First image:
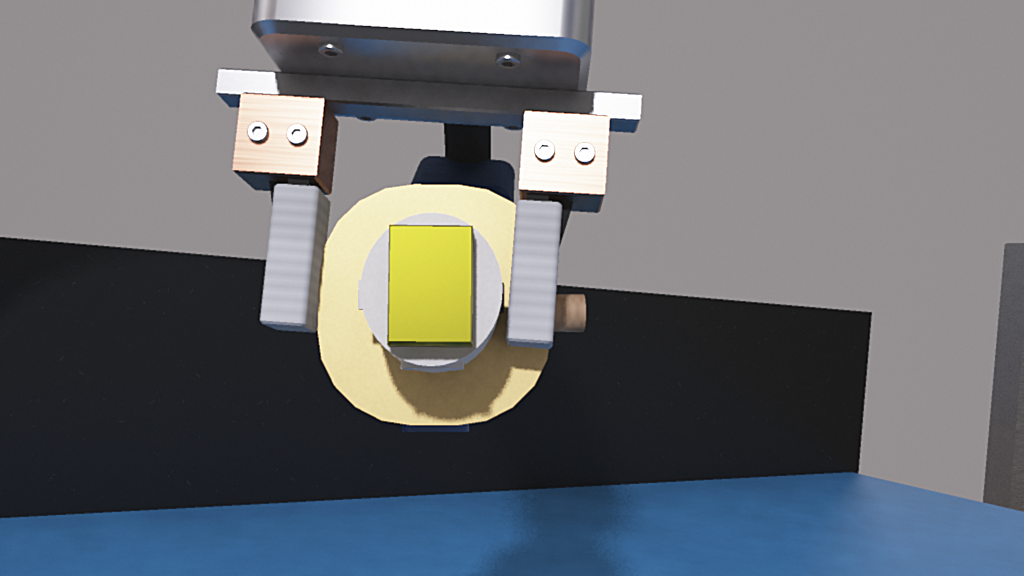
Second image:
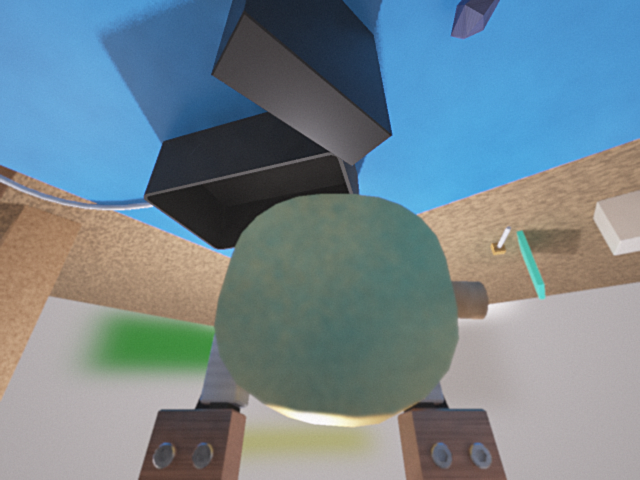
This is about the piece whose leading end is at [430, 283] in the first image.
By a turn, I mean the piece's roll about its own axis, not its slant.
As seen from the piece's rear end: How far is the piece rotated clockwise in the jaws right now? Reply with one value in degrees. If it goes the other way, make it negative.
4.2
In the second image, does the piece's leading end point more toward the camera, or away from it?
away
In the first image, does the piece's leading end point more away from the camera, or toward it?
toward
